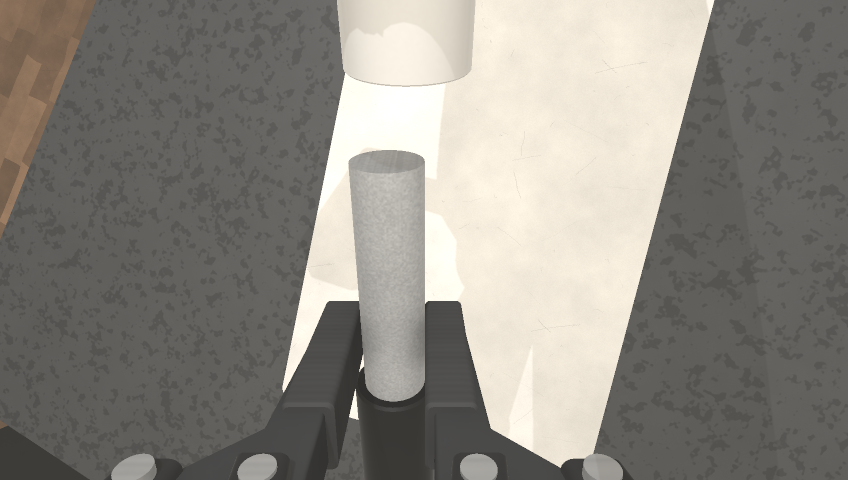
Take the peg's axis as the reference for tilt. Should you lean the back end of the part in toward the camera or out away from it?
away
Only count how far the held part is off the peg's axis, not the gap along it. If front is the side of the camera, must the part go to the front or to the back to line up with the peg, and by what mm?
To the back, 3.7 mm.
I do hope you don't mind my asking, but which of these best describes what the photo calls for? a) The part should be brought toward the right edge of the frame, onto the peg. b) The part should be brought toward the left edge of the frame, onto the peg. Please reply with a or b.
b
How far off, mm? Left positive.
-4.0 mm
